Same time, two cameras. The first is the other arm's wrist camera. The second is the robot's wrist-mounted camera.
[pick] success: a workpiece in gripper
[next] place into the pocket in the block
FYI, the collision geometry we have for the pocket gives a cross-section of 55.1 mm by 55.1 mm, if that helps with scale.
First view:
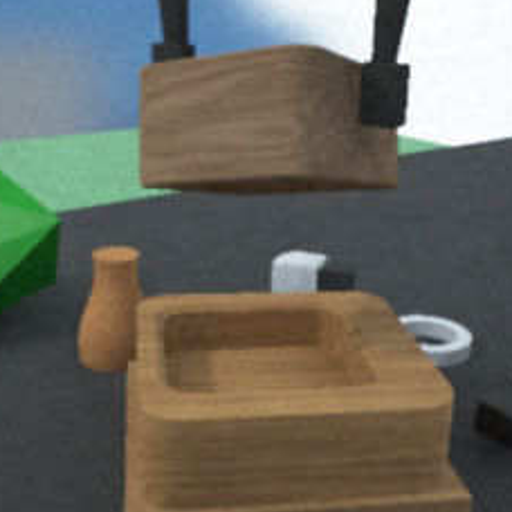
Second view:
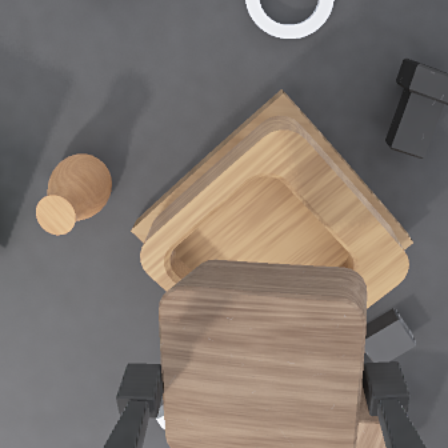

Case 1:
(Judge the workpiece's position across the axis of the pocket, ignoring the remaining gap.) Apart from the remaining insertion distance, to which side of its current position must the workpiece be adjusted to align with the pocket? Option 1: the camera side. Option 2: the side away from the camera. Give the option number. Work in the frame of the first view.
2
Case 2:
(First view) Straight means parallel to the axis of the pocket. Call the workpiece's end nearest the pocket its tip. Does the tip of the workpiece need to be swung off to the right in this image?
No.
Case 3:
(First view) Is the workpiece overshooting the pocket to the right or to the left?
right
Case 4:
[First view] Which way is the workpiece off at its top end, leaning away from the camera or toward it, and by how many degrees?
Away from the camera, 17.4°
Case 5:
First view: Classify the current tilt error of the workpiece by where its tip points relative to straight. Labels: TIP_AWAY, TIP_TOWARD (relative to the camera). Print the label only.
TIP_TOWARD
